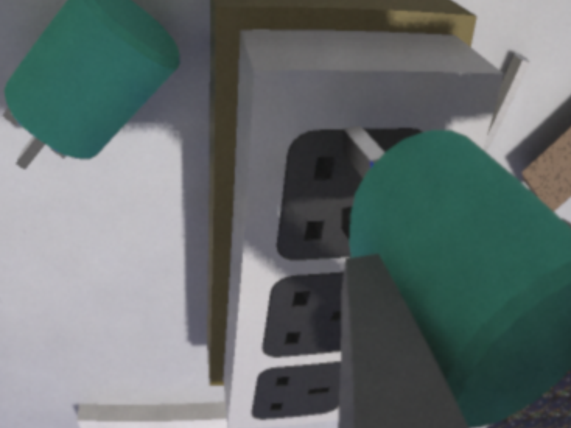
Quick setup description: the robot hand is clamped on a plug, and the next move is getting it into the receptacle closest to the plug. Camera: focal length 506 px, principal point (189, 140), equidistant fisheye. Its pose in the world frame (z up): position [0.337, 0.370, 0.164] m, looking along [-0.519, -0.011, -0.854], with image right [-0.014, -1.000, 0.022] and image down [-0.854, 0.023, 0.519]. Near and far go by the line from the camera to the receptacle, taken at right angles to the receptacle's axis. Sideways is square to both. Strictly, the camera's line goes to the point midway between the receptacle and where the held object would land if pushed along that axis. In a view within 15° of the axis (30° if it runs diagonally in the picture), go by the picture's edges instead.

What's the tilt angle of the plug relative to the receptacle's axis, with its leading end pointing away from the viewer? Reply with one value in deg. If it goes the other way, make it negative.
+1
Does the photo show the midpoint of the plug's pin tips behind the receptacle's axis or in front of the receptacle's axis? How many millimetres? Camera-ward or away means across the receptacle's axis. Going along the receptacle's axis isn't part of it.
13.9 mm in front
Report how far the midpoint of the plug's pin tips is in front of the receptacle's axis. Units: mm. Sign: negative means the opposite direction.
+13.9
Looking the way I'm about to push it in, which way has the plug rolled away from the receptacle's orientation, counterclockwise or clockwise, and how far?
Counterclockwise, 7°.
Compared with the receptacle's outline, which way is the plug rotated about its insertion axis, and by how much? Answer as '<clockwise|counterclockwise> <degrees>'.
counterclockwise 7
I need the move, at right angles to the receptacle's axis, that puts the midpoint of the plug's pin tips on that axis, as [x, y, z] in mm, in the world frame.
[-17.7, 2.2, 0.0]
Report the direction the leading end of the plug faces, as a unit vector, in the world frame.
[-0.08, 0.09, -0.99]
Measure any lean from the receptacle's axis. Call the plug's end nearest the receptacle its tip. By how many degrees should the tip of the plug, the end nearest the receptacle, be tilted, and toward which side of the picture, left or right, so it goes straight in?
7° to the right
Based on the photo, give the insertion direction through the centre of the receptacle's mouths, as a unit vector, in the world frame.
[0.00, 0.00, -1.00]
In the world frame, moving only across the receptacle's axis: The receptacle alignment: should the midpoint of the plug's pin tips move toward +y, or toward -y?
+y
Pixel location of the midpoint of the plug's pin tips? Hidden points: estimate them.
(384, 171)
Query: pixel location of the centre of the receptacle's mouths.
(351, 199)
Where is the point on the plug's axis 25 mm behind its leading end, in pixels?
(434, 231)
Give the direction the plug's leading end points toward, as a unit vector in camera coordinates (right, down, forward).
[-0.11, -0.44, 0.89]
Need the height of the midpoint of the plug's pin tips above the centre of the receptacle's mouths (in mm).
11.8
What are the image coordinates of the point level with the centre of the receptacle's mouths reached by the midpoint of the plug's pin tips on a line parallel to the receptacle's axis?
(369, 145)
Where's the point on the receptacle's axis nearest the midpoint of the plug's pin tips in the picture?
(363, 227)
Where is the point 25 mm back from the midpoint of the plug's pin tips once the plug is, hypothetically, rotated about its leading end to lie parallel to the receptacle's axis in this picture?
(422, 239)
